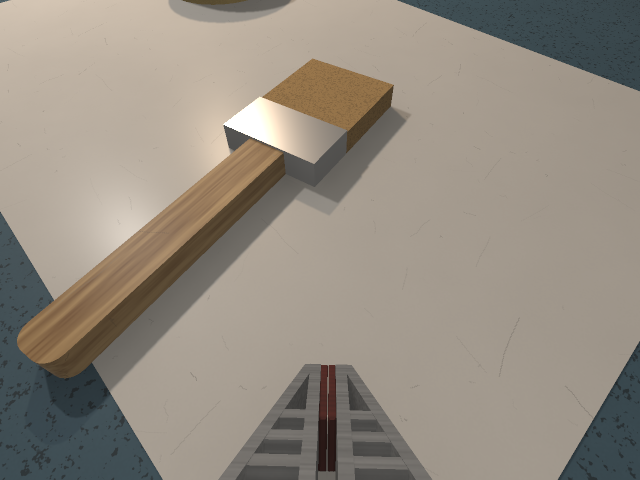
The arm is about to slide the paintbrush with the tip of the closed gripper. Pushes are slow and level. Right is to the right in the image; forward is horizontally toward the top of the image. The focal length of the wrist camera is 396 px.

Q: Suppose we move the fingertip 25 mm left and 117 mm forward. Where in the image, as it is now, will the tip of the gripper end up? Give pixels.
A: [269, 129]

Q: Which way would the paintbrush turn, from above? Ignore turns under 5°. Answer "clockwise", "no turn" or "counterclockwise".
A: no turn
